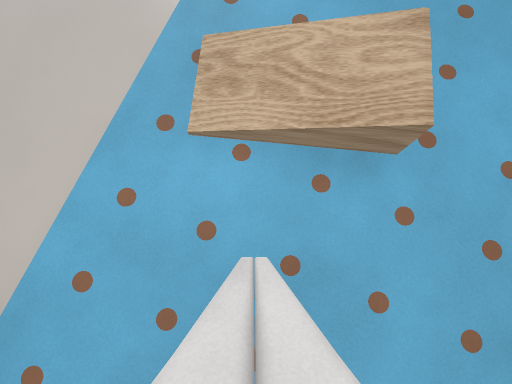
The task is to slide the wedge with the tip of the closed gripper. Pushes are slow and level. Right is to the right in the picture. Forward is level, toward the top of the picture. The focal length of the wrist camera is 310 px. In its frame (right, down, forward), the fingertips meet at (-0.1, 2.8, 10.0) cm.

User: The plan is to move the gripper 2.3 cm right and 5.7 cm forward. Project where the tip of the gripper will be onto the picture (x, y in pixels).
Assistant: (318, 115)

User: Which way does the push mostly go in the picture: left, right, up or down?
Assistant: up

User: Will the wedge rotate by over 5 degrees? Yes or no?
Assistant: No
